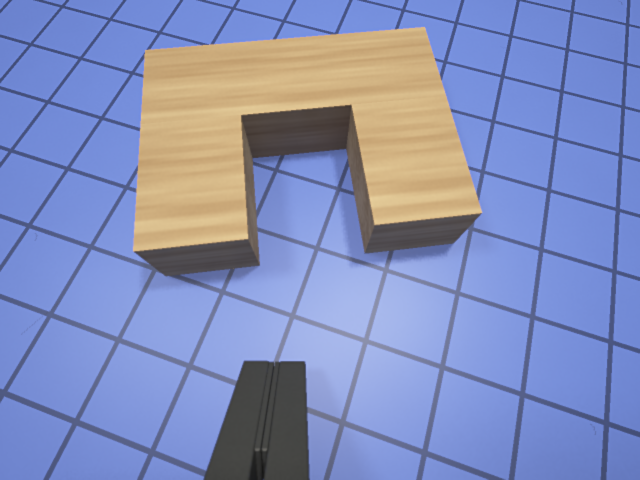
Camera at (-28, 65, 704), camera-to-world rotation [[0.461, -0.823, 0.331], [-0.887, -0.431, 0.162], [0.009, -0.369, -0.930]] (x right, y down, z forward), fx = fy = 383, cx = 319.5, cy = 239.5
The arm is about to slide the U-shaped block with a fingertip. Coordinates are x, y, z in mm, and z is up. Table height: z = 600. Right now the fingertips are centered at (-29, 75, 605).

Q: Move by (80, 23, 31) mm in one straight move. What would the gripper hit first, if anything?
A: Nothing

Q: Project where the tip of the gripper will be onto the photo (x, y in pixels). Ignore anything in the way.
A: (344, 22)

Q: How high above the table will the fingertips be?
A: 36 mm
